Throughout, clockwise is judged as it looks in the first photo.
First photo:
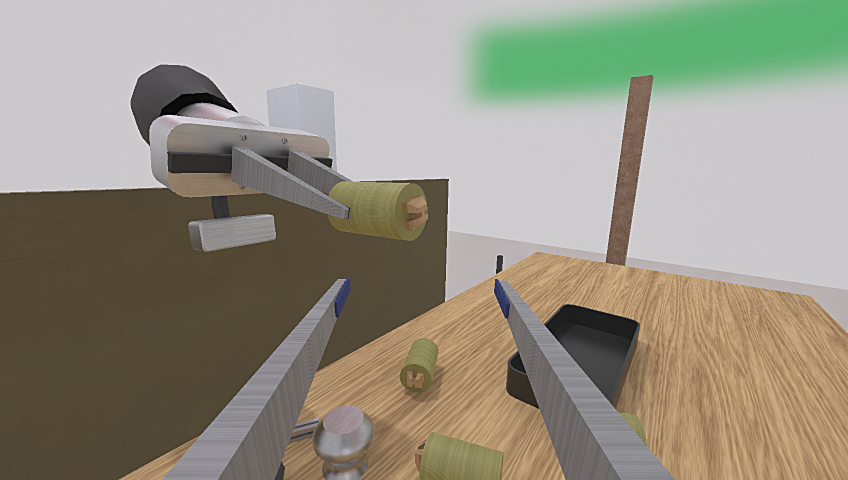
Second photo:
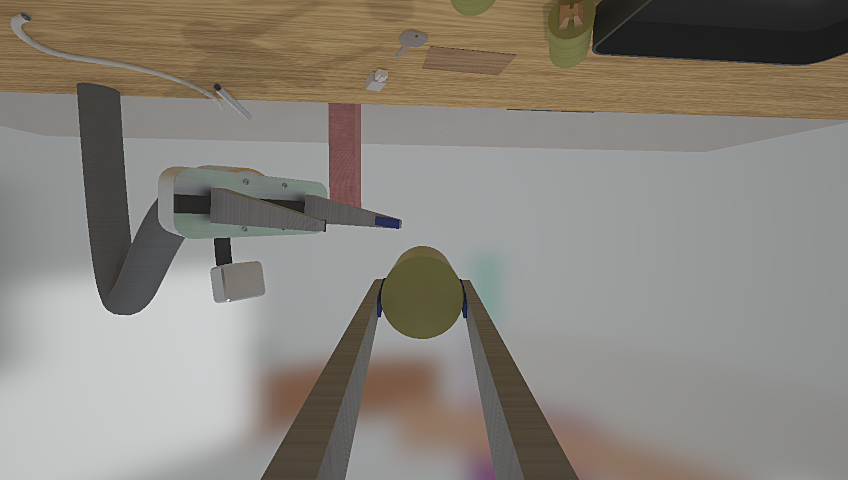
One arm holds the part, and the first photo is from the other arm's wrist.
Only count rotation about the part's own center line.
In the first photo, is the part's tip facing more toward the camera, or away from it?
Toward
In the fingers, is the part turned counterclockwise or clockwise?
Counterclockwise
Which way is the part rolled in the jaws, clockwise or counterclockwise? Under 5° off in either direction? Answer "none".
Counterclockwise
